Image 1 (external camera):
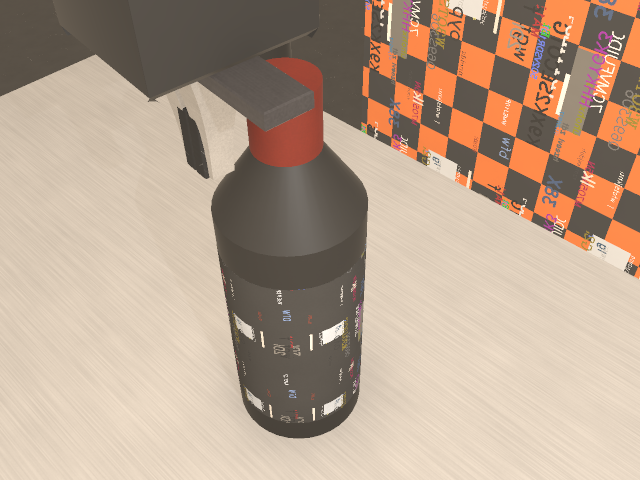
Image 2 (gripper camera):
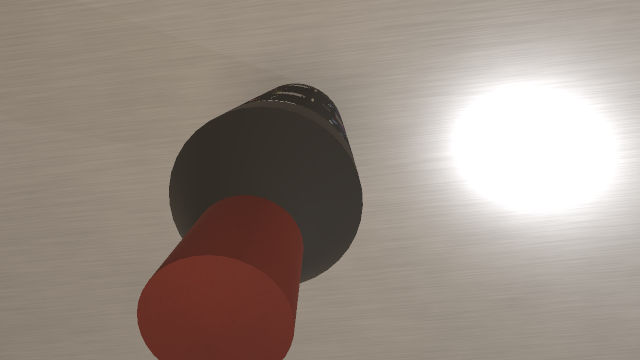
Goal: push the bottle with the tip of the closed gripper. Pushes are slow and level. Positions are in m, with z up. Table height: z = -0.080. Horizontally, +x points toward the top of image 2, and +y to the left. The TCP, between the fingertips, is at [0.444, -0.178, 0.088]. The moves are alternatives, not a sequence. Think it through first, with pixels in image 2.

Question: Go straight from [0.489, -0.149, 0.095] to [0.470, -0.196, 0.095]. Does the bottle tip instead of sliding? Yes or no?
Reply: Center of mass: [283, 161]
Path: [89, 229] to [318, 310]
The push is 0.175 m up, and the edge of the base is 0.032 m past the center of mass.
Tipping takes table friction over about 0.2, and most tables have more.
Answer: Yes

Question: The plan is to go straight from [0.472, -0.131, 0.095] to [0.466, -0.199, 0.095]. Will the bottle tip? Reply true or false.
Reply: Center of mass: [283, 161]
Path: [26, 300] to [333, 325]
The push is 0.175 m up, and the edge of the base is 0.032 m past the center of mass.
Tipping takes table friction over about 0.2, and most tables have more.
Answer: true
